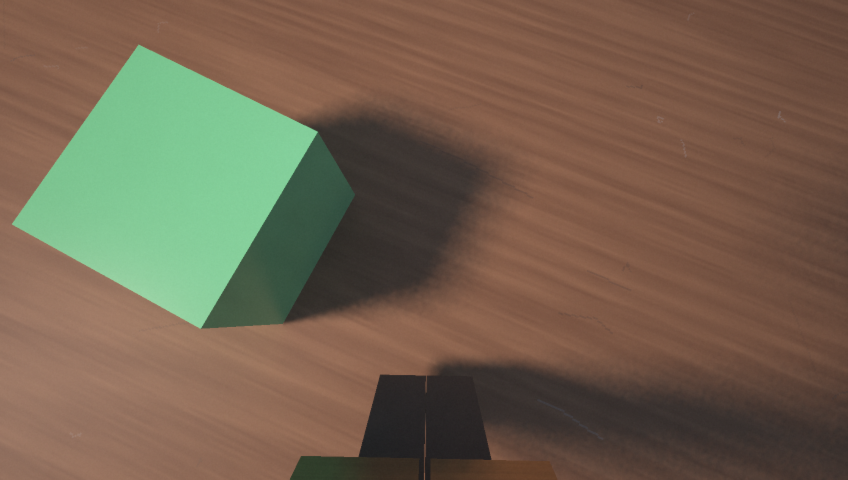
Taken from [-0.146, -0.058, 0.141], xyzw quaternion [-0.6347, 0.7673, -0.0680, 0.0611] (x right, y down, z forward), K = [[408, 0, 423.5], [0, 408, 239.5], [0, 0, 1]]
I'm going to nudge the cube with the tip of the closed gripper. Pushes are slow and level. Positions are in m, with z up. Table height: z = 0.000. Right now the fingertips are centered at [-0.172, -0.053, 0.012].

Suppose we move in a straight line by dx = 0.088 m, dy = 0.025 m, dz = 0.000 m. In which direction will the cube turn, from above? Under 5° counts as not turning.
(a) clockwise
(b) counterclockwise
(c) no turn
b

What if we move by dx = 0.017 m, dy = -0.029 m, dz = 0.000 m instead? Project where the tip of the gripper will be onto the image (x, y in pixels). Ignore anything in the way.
[507, 331]

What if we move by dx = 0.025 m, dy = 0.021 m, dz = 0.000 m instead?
[344, 334]

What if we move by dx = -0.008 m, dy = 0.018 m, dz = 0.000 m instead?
[370, 445]
